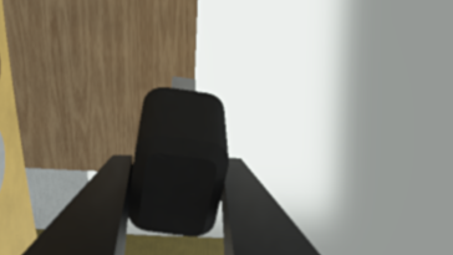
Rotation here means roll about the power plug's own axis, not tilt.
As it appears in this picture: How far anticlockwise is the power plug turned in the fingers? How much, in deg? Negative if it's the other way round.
-7
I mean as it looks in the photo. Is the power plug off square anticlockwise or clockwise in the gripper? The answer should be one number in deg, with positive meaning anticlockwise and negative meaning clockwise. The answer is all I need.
-7
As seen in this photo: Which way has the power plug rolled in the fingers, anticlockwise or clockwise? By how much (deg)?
Clockwise, 7 degrees
